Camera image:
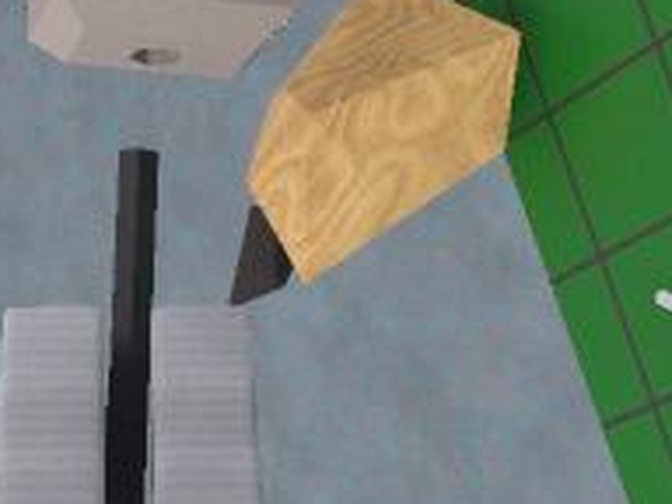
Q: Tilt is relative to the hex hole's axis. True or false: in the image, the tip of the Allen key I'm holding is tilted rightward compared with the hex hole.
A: True

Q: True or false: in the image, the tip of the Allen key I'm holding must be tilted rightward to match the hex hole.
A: False

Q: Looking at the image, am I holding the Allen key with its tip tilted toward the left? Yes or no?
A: No

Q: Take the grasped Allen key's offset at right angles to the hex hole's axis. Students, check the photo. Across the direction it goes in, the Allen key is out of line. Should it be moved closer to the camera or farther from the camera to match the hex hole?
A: Closer

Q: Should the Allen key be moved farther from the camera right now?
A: No

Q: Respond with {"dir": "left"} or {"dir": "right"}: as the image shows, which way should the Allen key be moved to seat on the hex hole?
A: {"dir": "right"}

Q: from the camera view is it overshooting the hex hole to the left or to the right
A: to the left

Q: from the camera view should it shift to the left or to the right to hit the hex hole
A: to the right
